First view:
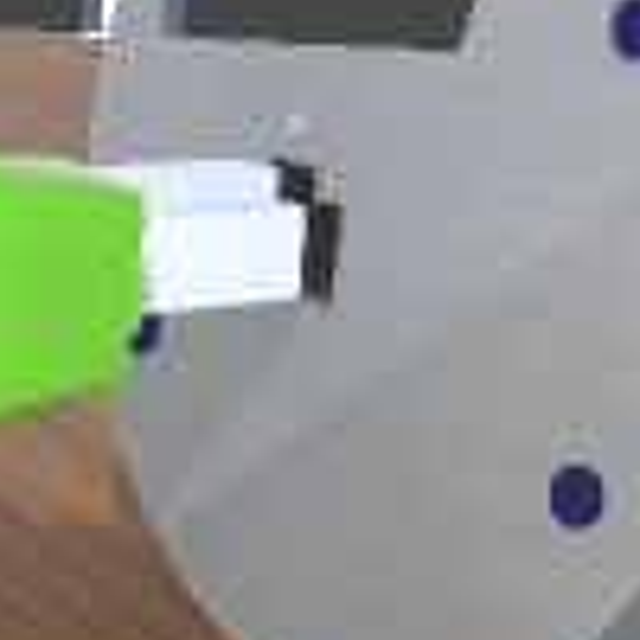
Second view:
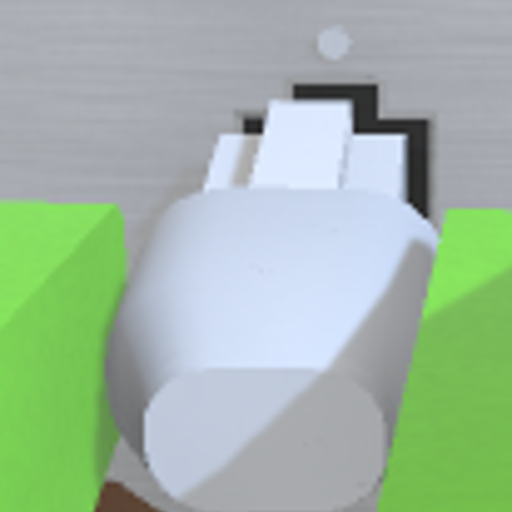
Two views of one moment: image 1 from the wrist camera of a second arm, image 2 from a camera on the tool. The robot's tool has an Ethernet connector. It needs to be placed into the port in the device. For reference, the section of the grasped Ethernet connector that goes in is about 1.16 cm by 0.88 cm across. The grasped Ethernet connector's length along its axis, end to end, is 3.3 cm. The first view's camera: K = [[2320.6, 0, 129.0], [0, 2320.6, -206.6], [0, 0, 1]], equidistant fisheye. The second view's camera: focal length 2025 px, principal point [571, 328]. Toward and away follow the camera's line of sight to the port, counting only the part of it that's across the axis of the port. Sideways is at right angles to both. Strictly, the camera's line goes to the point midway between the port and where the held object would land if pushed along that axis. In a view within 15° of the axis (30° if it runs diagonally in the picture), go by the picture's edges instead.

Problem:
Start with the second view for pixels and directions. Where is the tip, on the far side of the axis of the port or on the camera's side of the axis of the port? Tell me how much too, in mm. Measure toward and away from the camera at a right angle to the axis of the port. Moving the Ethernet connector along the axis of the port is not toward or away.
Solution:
far side, 0.4 mm

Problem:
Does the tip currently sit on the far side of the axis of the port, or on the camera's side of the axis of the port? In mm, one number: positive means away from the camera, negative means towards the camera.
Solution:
0.4

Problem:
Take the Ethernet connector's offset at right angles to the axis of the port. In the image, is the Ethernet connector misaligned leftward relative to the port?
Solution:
Yes

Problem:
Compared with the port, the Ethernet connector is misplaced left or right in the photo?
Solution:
Left

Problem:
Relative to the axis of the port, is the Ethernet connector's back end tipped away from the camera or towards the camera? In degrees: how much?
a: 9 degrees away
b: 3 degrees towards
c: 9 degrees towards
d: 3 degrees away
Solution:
d

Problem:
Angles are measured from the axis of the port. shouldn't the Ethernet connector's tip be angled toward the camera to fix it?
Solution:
no

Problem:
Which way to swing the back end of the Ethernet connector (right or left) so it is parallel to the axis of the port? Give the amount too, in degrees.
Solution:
left, 3 degrees

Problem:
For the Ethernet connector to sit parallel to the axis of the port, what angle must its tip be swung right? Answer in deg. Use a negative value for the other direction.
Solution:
3

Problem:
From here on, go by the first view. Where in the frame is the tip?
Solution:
[254, 237]

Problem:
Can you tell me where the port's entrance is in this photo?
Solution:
[286, 240]

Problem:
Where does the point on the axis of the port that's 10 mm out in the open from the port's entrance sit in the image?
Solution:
[173, 238]

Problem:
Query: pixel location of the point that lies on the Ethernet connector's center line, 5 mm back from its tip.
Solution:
[199, 242]

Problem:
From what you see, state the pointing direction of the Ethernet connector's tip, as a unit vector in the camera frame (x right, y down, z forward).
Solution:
[0.82, 0.05, 0.57]

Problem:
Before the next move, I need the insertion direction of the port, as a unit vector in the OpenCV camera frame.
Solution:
[0.84, 0.12, 0.53]

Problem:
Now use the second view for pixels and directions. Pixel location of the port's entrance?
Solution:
[336, 169]

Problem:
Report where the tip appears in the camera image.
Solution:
[314, 179]

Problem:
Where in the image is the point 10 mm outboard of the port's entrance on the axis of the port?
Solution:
[320, 222]

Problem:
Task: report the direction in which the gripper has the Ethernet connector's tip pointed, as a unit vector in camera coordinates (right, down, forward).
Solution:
[-0.04, -0.46, 0.89]

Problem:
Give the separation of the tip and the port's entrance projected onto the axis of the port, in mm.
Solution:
2.0 mm

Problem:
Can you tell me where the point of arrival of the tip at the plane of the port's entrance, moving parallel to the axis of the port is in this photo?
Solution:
[318, 169]

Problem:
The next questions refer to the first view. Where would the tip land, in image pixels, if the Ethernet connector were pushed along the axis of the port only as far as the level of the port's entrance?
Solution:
[276, 237]

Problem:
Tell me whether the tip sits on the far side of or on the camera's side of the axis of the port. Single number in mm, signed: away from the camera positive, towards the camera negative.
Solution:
1.2

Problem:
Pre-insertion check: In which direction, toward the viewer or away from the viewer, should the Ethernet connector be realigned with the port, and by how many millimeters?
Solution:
Toward the viewer, 1.2 mm

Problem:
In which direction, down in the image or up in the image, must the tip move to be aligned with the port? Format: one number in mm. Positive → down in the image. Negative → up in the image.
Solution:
0.2
